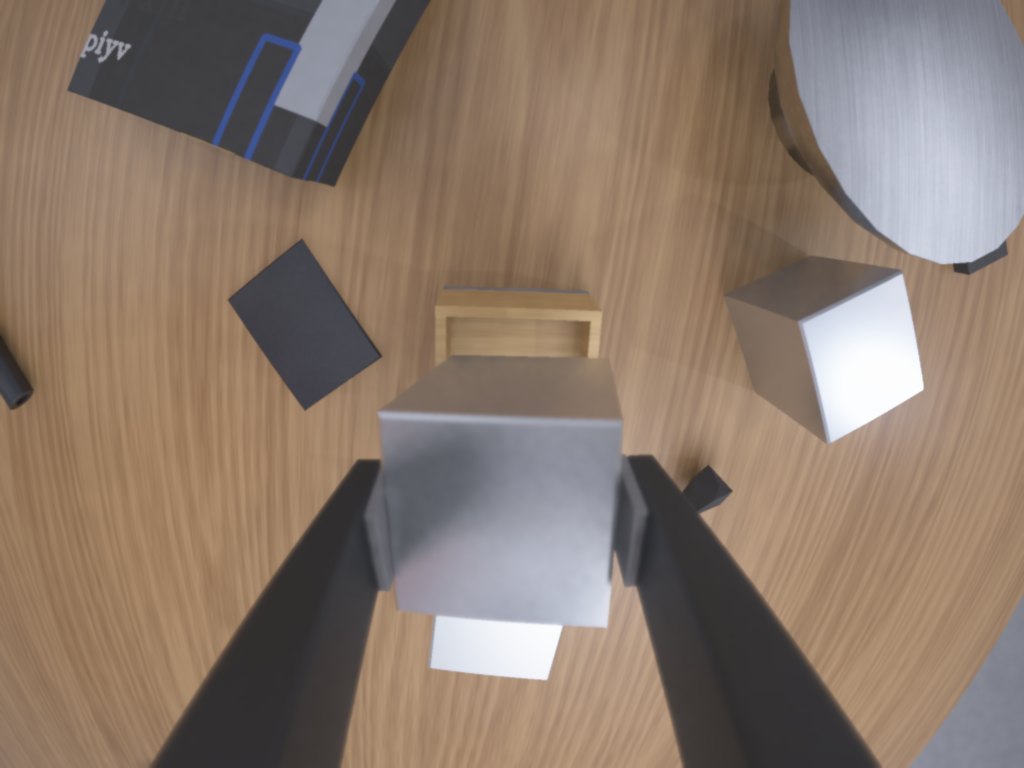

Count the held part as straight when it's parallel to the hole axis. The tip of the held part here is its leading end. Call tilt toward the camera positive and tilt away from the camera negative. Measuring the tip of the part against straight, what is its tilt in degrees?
-9°
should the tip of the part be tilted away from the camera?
no
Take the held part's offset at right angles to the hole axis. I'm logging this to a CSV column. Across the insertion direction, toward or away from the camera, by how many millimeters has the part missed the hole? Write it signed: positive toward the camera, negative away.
-2.0
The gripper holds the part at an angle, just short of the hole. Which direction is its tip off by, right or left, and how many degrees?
Right, 8 degrees
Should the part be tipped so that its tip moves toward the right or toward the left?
Its tip should move toward the left.
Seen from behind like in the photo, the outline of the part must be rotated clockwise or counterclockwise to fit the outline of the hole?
clockwise
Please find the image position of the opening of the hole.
[515, 386]
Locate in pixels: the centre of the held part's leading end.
[529, 430]
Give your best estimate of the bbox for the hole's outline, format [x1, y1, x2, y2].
[445, 316, 590, 449]
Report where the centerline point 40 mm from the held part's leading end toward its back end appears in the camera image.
[501, 517]
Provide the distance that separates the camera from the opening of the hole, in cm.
13.3 cm
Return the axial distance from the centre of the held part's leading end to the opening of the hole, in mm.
20.6 mm
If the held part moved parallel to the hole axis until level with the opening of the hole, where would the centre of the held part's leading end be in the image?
[525, 393]
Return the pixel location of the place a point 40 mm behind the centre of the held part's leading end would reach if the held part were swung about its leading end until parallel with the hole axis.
[543, 552]
